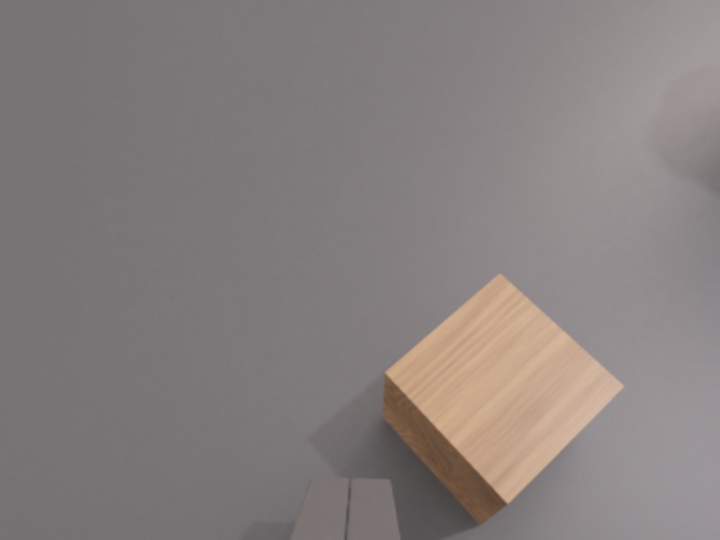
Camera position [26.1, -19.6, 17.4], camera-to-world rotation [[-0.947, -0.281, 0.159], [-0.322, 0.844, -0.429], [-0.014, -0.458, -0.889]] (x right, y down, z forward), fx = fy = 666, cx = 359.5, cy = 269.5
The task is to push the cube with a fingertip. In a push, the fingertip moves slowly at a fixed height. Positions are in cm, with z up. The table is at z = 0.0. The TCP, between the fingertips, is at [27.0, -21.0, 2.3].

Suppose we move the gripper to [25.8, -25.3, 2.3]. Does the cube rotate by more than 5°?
Yes
